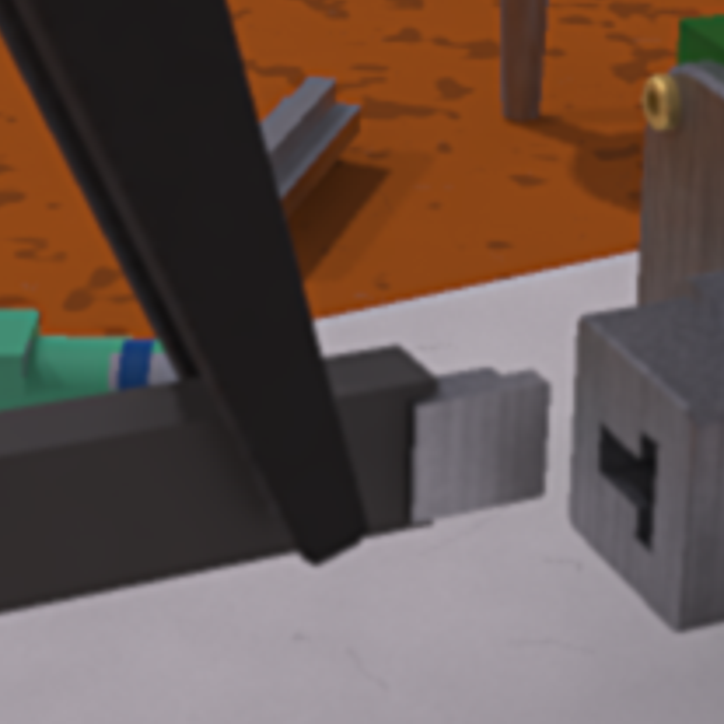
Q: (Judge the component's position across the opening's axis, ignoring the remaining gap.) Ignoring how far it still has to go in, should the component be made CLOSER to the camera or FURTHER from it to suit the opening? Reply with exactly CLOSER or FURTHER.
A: FURTHER

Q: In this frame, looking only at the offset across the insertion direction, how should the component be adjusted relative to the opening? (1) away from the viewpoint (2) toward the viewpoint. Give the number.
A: 1

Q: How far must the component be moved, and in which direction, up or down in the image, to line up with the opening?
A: 7.5 mm down

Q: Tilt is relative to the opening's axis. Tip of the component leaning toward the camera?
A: No

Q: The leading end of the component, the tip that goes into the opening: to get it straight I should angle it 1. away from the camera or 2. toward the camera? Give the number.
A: 2
